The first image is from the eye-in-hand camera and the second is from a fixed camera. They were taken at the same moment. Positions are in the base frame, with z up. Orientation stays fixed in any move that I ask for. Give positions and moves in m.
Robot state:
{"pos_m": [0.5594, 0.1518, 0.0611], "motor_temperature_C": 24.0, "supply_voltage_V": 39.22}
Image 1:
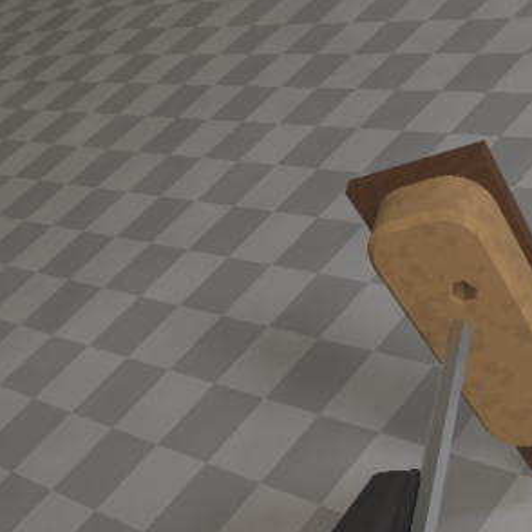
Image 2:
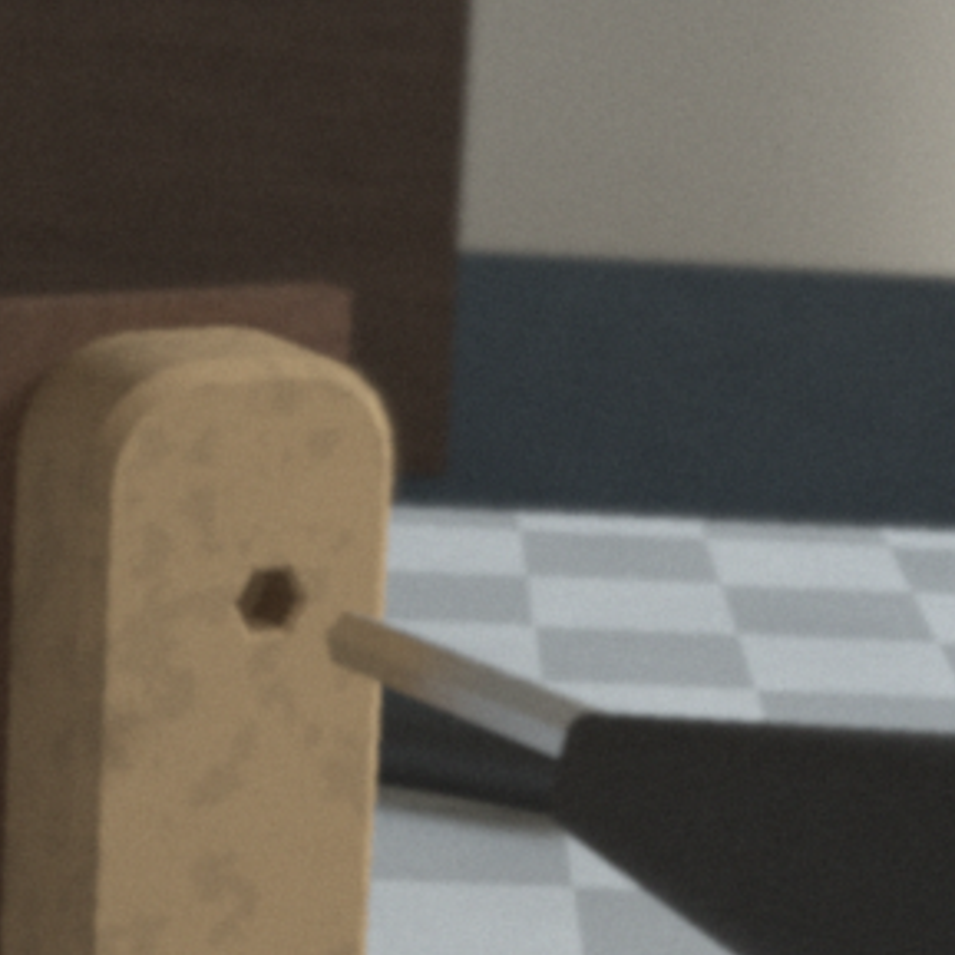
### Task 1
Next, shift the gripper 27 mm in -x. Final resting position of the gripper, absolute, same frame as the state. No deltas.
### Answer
[0.5324, 0.1518, 0.0611]
